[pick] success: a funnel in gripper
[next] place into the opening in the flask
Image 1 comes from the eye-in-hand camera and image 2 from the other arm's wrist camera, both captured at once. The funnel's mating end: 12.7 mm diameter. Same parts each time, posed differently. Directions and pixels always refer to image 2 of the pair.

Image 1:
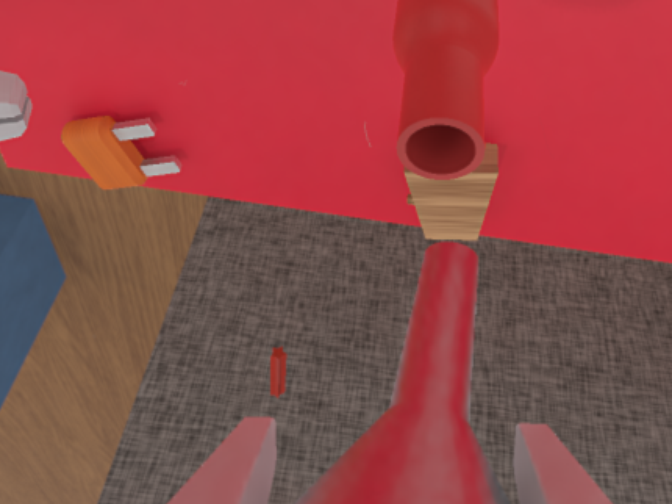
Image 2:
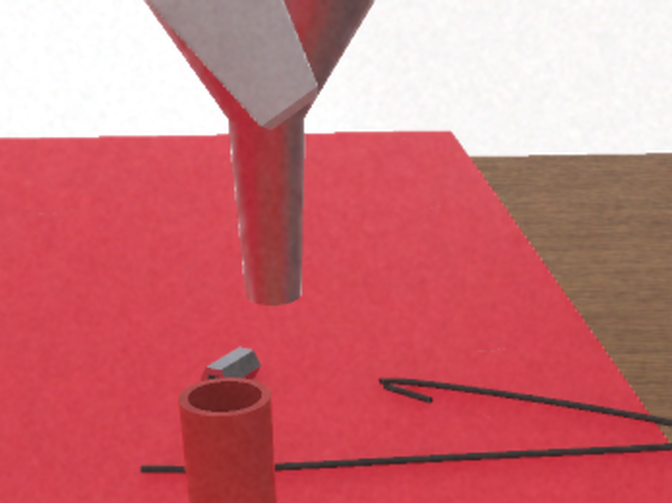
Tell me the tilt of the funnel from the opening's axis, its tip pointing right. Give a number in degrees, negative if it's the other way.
0
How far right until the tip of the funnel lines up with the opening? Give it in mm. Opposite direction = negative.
-10.0
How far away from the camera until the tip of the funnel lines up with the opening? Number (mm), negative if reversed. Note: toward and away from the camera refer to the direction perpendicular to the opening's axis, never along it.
-3.6

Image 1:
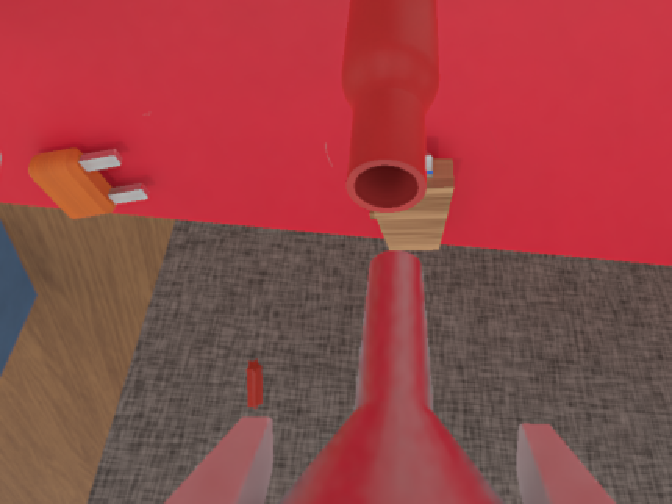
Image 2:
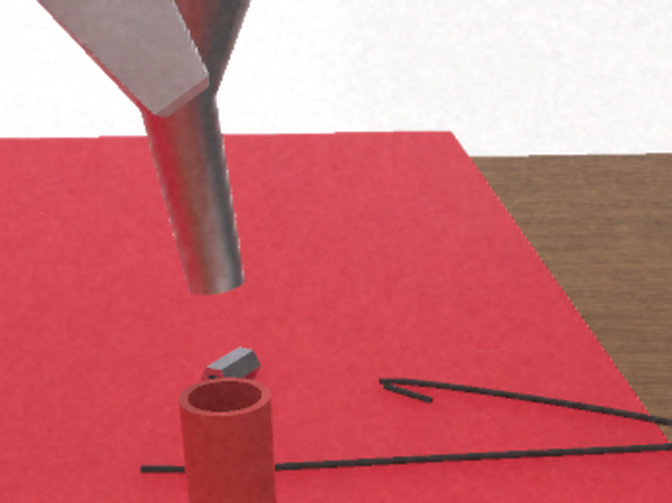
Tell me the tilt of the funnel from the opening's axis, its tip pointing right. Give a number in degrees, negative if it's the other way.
8
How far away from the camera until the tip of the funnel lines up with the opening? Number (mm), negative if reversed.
-2.4
